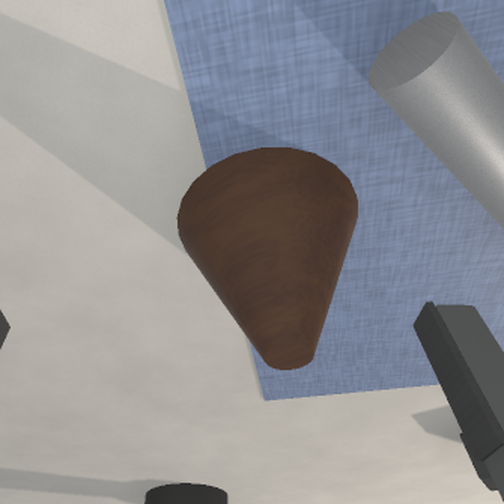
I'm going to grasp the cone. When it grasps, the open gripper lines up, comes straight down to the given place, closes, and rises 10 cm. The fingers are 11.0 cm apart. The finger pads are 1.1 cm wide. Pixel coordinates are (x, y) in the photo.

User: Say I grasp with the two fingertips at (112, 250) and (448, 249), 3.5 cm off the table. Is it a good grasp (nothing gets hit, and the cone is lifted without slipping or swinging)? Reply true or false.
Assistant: false
